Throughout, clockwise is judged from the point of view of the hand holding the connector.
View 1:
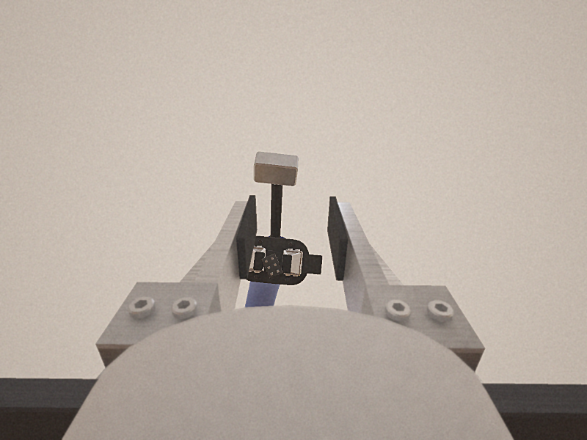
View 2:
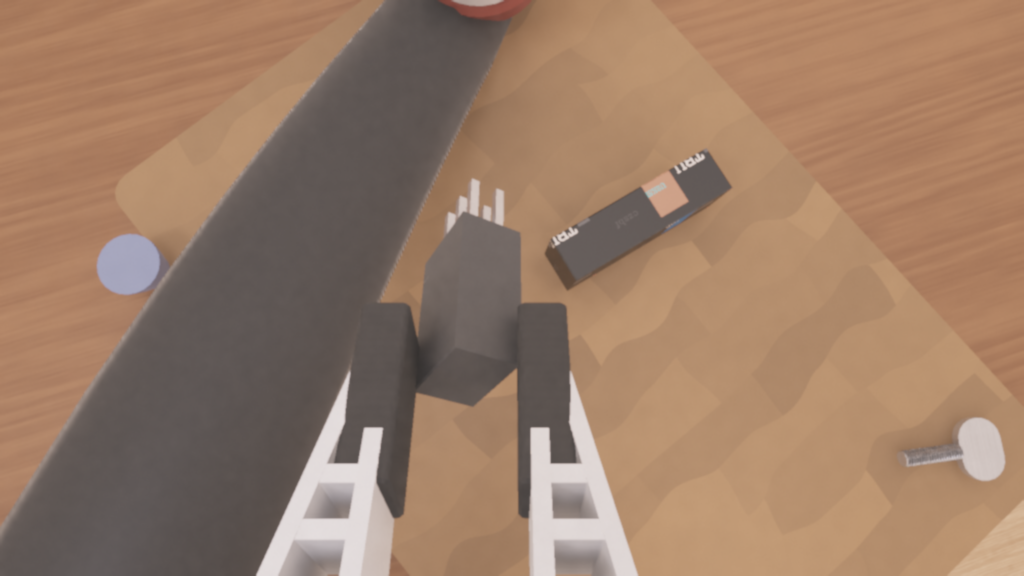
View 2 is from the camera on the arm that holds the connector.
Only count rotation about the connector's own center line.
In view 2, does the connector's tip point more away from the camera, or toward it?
away
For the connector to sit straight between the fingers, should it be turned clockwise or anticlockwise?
anticlockwise
